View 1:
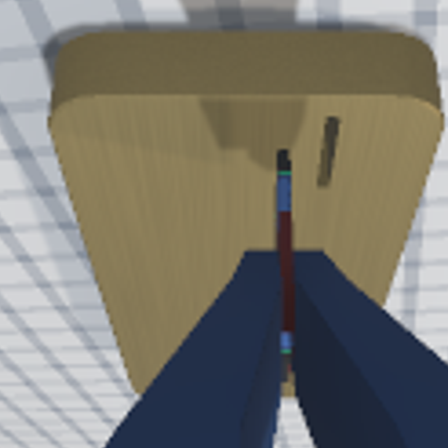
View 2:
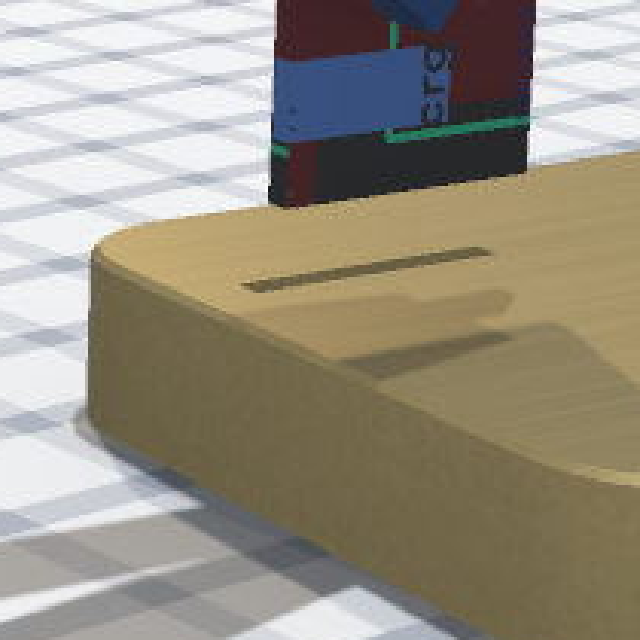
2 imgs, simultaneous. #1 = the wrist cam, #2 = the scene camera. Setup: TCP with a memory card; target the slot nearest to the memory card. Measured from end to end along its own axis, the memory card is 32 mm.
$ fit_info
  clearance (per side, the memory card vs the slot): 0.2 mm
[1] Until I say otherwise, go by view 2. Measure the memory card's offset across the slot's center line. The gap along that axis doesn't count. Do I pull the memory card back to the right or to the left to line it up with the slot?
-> left
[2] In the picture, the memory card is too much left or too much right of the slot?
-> Too much right
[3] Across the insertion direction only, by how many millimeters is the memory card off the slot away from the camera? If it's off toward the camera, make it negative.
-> -9.8 mm
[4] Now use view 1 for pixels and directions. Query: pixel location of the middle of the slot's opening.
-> [327, 154]
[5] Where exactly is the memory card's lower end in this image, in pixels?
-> [281, 186]
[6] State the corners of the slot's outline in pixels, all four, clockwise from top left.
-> [325, 117], [340, 117], [329, 187], [316, 187]
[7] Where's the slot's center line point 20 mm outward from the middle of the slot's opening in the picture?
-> [332, 252]
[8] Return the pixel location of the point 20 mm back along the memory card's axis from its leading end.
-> [284, 291]
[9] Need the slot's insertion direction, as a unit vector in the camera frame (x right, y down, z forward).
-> [0.00, -0.89, 0.45]
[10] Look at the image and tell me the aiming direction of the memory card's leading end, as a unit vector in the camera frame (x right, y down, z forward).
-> [0.00, -0.89, 0.45]
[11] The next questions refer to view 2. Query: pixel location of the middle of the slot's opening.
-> [369, 269]
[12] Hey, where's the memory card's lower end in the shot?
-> [400, 188]
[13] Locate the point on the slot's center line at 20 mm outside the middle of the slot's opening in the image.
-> [381, 28]
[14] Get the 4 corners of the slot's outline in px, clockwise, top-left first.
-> [237, 284], [476, 246], [496, 254], [257, 292]
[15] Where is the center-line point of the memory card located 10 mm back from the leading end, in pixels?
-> [406, 63]
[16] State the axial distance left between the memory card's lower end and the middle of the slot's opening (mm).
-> 9.4
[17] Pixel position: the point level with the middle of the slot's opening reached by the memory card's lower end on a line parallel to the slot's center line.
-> [394, 305]
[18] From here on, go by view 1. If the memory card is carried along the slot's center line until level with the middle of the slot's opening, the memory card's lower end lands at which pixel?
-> [280, 140]
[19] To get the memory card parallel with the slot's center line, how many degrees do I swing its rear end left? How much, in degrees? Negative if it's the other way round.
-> 0
